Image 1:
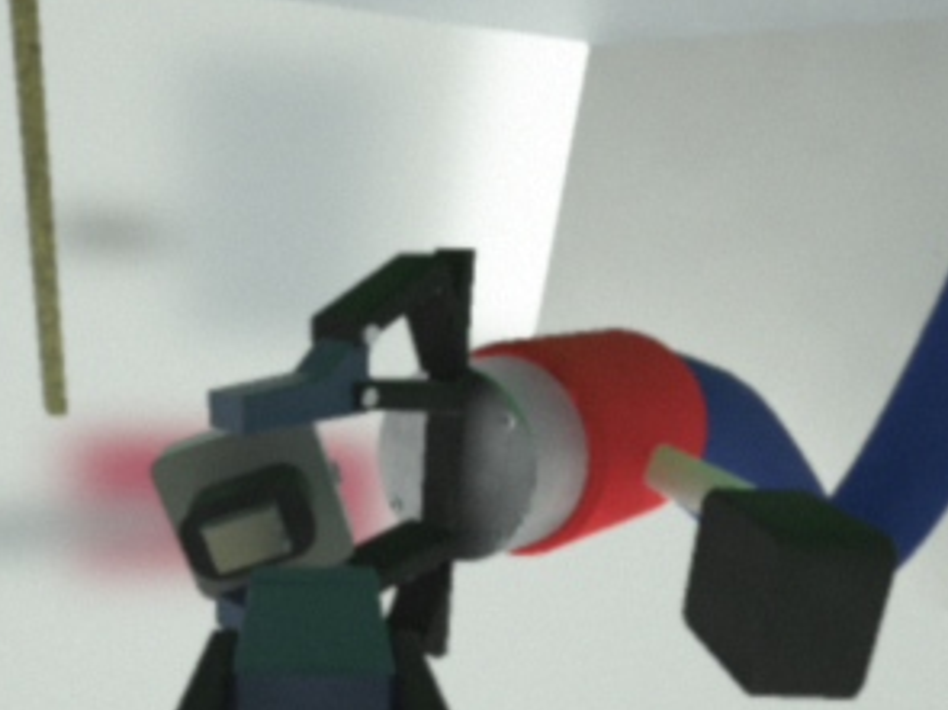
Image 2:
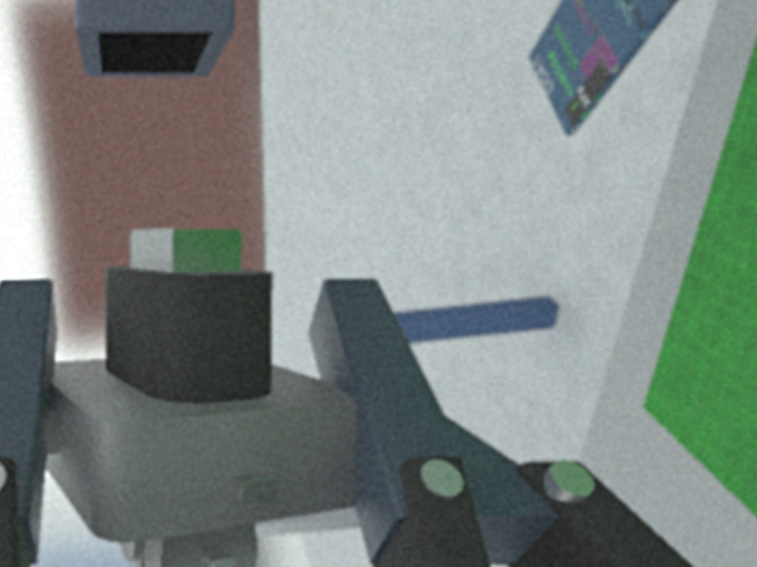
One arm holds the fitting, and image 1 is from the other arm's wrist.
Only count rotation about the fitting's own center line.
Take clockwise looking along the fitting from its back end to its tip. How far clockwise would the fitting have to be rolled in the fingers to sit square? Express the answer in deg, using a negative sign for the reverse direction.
-19
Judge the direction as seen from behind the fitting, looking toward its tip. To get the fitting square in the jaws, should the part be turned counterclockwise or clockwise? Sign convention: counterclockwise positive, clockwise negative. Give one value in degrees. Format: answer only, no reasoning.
+19
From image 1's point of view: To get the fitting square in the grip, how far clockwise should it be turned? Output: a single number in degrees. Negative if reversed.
+19
